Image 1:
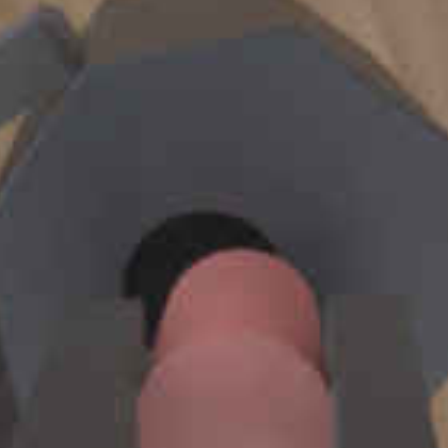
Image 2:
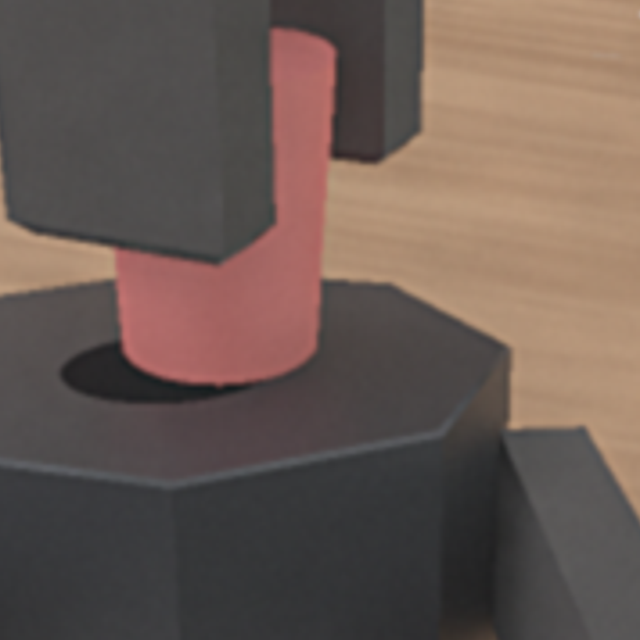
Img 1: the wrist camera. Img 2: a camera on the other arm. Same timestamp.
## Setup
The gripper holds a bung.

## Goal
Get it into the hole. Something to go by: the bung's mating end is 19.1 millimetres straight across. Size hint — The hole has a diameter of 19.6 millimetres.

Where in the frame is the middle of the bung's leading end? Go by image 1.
(242,320)
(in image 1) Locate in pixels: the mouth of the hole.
(205,291)
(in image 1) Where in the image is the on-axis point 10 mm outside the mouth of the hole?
(208,318)
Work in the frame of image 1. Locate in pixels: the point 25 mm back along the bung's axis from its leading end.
(235,417)
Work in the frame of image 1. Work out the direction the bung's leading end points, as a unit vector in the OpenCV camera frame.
[0.00, -0.40, 0.92]
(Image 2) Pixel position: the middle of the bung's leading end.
(219,341)
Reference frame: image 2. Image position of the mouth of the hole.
(166,367)
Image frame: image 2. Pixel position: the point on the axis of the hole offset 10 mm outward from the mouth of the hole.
(161,261)
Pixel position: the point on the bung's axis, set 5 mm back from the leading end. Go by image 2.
(219,291)
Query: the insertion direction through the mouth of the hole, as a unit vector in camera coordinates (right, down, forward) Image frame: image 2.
[0.04, 0.92, 0.40]
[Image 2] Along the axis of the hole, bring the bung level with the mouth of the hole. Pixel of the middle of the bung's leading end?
(220,358)
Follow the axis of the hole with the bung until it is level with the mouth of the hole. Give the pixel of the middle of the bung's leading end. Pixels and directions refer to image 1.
(241,316)
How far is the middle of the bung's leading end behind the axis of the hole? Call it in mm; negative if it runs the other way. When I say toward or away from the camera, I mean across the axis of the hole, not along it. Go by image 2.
1.7
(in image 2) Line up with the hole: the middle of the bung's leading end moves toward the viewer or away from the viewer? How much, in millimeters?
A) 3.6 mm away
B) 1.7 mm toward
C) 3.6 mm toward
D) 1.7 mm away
B
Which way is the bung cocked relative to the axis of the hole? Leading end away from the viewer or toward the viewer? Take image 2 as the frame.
away
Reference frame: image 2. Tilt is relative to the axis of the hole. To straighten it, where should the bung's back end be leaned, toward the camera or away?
It should be leaned away from the camera.
